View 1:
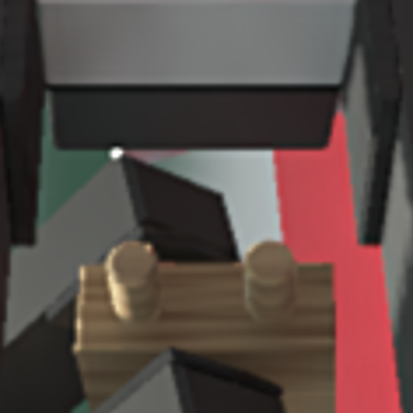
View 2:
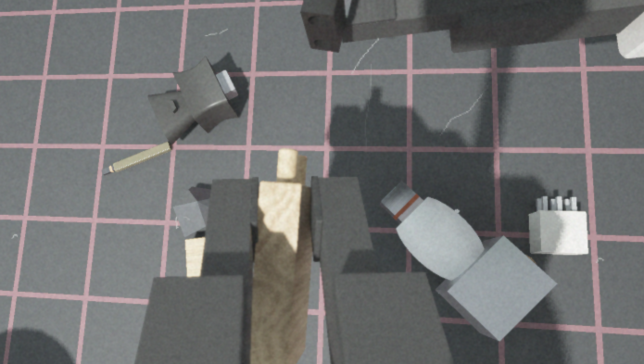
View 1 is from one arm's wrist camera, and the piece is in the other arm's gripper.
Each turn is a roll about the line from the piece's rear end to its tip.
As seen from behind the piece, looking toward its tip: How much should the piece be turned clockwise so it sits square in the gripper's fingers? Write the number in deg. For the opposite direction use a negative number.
14
